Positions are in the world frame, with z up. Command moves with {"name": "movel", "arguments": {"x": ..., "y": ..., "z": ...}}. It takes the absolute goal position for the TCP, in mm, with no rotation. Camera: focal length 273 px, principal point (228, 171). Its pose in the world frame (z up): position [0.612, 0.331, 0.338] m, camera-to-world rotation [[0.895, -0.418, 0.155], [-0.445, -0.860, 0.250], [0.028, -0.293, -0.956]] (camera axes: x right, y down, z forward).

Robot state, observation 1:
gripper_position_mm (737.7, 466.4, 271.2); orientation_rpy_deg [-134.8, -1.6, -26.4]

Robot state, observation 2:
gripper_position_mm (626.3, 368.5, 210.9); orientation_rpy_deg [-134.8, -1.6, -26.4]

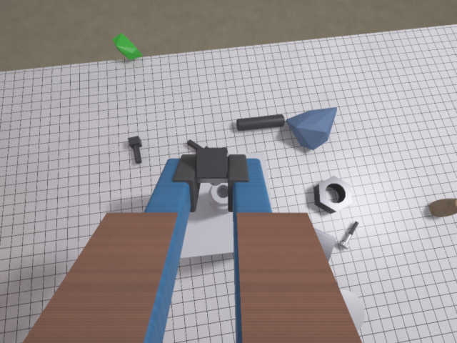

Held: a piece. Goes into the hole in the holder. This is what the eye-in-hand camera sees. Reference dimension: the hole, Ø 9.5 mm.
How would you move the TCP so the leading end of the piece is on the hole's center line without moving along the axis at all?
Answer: {"name": "movel", "arguments": {"x": 631.9, "y": 369.3, "z": 210.9}}
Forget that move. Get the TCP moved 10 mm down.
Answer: {"name": "movel", "arguments": {"x": 626.3, "y": 368.5, "z": 200.9}}
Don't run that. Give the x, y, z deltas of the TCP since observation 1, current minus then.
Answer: (-111.4, -97.9, -60.3)
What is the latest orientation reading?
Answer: [-134.8, -1.6, -26.4]
